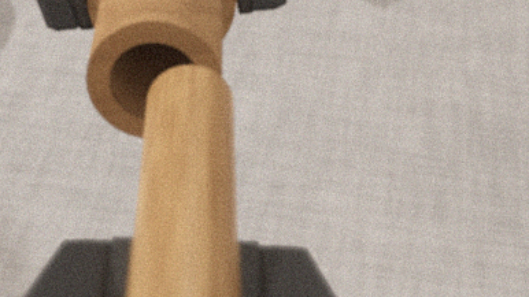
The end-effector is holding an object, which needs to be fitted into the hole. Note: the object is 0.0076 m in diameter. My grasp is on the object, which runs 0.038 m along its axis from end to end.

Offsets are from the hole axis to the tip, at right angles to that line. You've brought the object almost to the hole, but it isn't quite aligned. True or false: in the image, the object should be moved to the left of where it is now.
True
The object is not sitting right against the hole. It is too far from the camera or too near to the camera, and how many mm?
Too near to the camera, by 1 mm.
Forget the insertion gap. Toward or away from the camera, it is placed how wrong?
Too much toward the camera
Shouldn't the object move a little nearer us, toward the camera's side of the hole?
No
